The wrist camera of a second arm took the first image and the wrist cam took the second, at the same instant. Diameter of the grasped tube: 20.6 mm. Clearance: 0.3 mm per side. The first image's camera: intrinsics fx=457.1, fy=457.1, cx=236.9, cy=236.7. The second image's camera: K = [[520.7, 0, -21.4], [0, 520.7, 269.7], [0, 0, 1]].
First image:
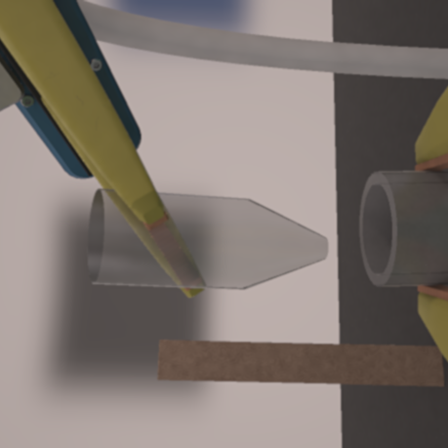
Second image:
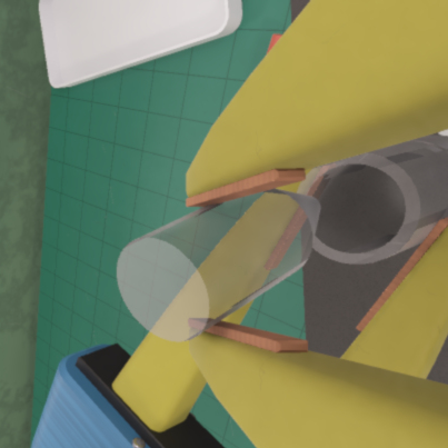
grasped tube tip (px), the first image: [324, 248]
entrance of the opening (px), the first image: [375, 229]
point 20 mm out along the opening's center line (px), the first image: [289, 231]
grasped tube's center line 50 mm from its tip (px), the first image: [102, 236]
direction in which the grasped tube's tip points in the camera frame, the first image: [0.99, 0.06, 0.14]
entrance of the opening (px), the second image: [351, 209]
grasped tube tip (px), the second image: [308, 206]
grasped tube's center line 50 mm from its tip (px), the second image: [163, 287]
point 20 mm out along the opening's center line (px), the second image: [303, 224]
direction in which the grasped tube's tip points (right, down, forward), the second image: [0.82, -0.36, 0.45]
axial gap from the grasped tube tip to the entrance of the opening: 11.8 mm
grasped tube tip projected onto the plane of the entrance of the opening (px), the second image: [336, 198]
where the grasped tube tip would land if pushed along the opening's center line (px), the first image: [375, 247]

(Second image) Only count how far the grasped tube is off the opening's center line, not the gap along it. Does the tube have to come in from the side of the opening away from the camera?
Yes

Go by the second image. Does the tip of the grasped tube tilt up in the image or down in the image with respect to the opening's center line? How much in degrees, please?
up, 8°

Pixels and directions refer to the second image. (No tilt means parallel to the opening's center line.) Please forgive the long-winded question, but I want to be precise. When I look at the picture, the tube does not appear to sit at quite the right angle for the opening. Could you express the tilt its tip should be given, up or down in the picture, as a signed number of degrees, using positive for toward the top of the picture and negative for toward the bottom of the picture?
-8°

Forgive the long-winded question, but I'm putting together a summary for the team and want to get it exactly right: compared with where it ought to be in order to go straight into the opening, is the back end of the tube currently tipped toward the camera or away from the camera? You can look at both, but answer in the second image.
Away

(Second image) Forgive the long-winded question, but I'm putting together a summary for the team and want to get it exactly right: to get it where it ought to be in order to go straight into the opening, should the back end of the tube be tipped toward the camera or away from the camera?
Toward
